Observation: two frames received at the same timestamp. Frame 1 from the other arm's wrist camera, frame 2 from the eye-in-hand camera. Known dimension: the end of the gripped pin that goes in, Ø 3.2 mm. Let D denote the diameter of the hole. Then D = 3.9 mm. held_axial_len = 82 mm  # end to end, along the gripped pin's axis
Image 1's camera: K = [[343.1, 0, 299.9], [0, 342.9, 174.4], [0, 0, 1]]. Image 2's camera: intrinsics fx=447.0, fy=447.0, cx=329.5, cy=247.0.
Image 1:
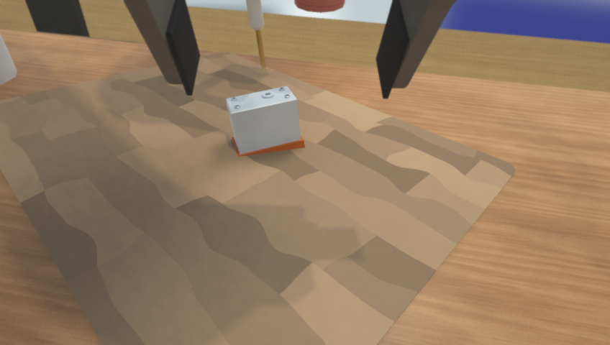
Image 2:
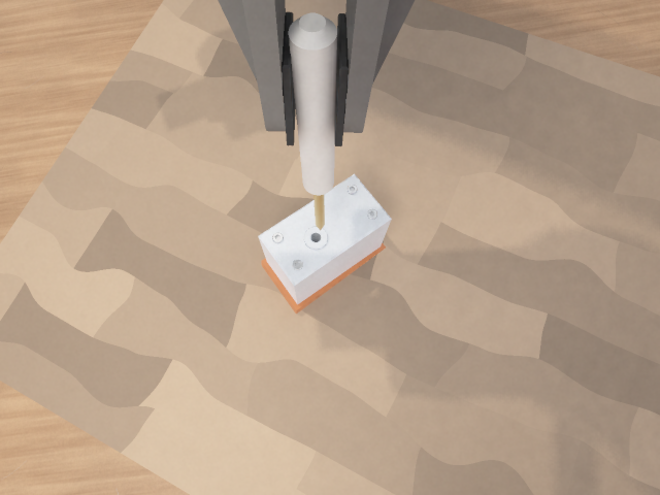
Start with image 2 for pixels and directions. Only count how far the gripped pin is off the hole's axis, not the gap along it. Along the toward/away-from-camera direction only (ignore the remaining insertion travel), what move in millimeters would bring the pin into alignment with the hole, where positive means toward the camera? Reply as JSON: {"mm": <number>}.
{"mm": -3}

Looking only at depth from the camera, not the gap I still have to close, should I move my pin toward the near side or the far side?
Toward the far side.

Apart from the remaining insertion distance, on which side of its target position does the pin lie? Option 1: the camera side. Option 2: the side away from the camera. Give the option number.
1

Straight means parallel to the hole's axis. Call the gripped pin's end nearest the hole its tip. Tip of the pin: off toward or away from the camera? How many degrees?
Toward, 4.4°

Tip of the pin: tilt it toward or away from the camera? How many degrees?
Away, 4.4°

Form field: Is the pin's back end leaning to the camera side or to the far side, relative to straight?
The back end leans 4.4° to the far side.

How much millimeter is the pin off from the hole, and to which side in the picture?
2 mm to the right

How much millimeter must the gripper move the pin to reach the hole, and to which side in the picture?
2 mm to the left
